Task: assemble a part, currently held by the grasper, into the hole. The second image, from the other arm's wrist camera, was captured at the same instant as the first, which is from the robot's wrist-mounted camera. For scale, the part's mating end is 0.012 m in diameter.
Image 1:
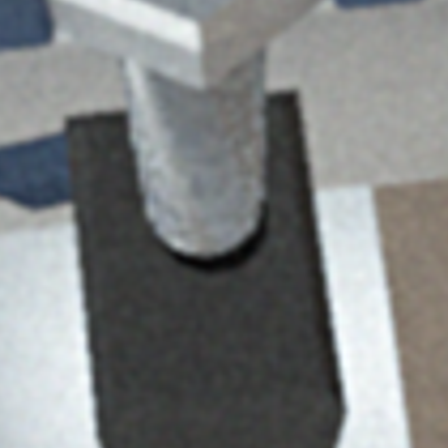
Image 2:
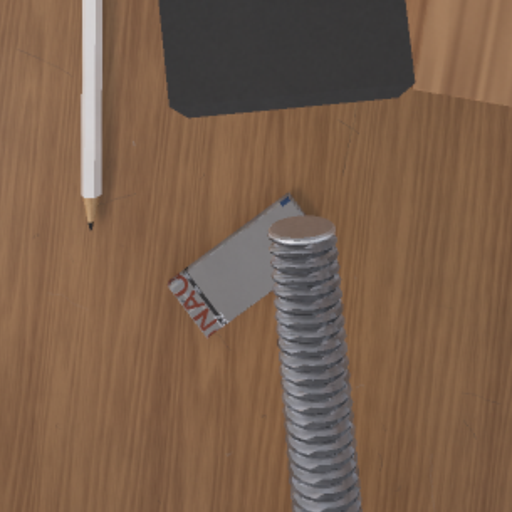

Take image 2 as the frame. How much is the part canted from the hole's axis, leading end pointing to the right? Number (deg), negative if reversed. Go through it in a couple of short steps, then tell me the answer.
Leading end at (301, 226)
30 mm back along its center line: (317, 407)
If it were straight, that would be at (321, 407)
The difference has a component of 3.4 px to the left
At about 5.94 px/mm, that's 3.4 / 5.94 = 0.6 mm
Its rear end leans asin(0.6 / 30) = 1° that way, so its leading end points to the right
So: 1
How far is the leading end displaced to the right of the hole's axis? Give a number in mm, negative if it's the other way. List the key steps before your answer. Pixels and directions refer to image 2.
Leading end at (301, 226), hole at (309, 90)
Gap along the axis ≈ 22.5 mm
Pushed straight in, it lands at (286, 94)
Its miss has a component of 23.2 px to the left
Scale that way ≈ 5.77 px/mm
Offset = 23.2 / 5.77 = 4.0 mm
So: -4.0
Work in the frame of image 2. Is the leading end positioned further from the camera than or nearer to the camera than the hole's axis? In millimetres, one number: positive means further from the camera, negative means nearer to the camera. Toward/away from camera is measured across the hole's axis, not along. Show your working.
Image 2: leading end at (301, 226), hole at (309, 90)
Image 1: leading end at (204, 198), hole at (212, 219)
Let g be the gap along the axis, d the offset away from image 2's camera, and s the offset to the right in image 2
s ≈ -4.0 mm
In image 2 it looks 22.4 mm out along the axis: 0.98 g - 0.17 d = 22.4
In image 1 it looks -0.7 mm across the axis (right is positive): 0.99 d - 0.1 s = -0.7
Solving: g = 22.7 mm, d = -1.1 mm
So: -1.1
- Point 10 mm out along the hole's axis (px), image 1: (211, 194)
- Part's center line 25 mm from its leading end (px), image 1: (198, 124)
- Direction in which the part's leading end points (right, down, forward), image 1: [0.09, 0.40, 0.91]
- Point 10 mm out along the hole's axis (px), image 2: (316, 148)
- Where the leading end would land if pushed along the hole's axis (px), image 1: (208, 254)
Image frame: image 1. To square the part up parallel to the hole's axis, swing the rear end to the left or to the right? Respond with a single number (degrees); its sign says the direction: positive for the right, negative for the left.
0
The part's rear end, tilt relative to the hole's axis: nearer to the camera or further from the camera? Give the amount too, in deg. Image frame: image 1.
1 degree nearer
